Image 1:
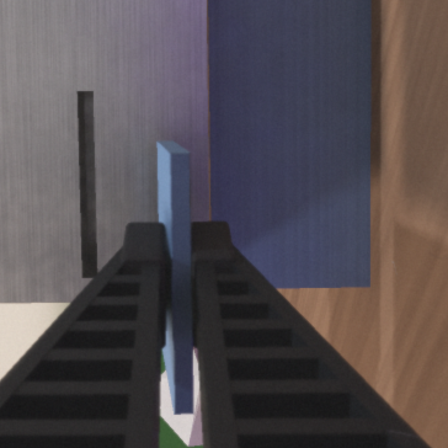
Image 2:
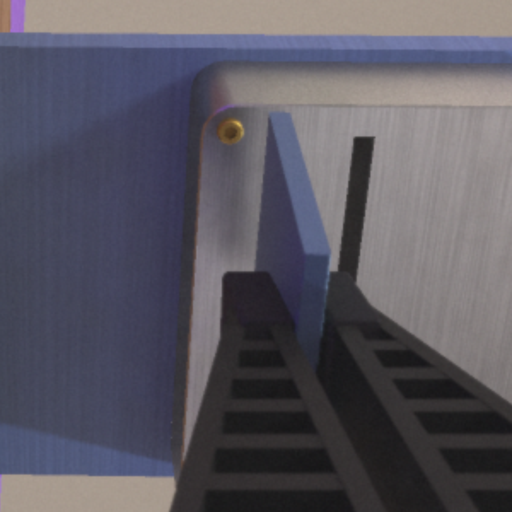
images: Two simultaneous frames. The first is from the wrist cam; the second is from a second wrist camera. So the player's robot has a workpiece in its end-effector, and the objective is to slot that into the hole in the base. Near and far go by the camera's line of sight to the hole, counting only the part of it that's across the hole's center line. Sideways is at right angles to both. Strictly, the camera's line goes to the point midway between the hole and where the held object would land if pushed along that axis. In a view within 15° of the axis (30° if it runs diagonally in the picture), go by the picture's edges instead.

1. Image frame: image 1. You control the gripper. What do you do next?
Tilt the workpiece's rear end 3° to the left, pivoting on its leading end. Shift the workpiece 21 mm to the left and 12 mm toward the top of the picture. Then slide it straight in.
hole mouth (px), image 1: [87, 185]
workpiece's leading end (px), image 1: [166, 241]
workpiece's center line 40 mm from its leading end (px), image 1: [178, 274]
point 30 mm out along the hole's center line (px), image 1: [76, 200]
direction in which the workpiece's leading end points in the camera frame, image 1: [-0.03, -0.06, 1.00]
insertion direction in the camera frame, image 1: [0.02, -0.08, 1.00]
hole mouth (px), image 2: [350, 244]
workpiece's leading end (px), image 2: [268, 228]
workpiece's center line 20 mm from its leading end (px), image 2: [280, 286]
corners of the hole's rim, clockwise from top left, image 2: [353, 136], [375, 136], [348, 344], [328, 344]
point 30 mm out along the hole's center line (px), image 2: [386, 327]
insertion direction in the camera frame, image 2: [0.02, -0.41, 0.91]
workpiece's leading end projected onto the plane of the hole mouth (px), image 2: [256, 191]
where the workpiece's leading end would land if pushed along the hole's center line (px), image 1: [166, 230]
